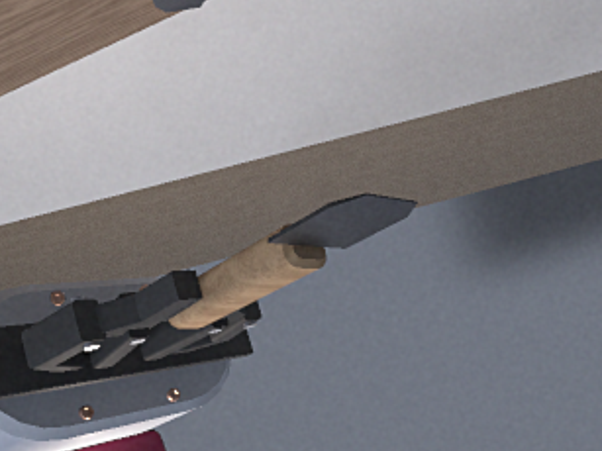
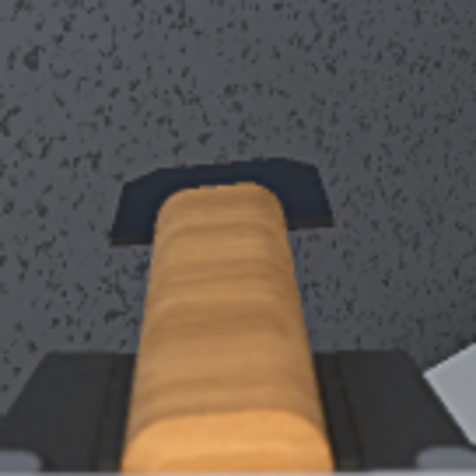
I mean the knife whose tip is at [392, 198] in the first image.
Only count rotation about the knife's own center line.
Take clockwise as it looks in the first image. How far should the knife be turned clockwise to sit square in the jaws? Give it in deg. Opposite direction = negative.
-4.9

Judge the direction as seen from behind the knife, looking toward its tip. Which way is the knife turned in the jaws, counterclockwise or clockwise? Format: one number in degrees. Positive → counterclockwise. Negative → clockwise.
4.9

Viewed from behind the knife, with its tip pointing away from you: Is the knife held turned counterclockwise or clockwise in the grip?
counterclockwise

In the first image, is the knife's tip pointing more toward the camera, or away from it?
toward
